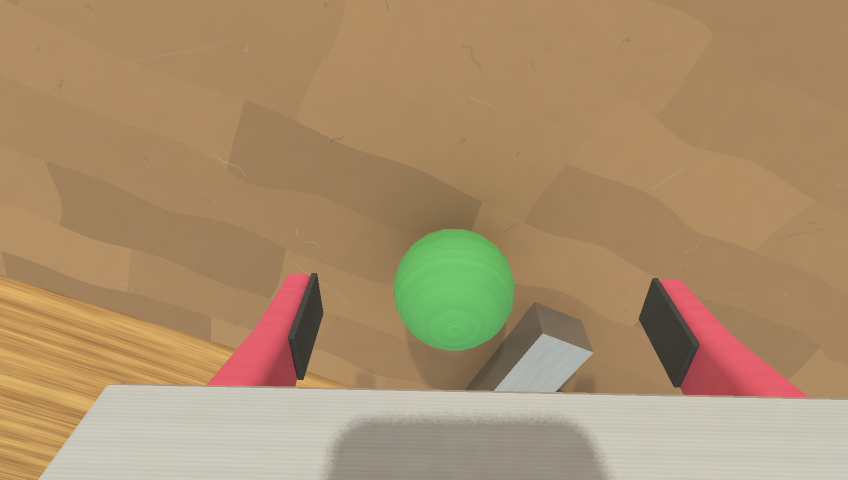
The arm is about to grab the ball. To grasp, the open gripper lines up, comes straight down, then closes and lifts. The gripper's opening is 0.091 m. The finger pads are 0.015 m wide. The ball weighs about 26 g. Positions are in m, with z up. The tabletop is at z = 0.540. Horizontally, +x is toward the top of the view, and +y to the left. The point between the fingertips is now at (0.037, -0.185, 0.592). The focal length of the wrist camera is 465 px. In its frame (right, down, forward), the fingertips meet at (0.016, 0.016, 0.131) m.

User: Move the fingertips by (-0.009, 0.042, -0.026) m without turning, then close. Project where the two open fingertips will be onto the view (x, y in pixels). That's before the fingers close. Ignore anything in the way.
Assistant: (219, 262) and (484, 266)

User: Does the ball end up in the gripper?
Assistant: No
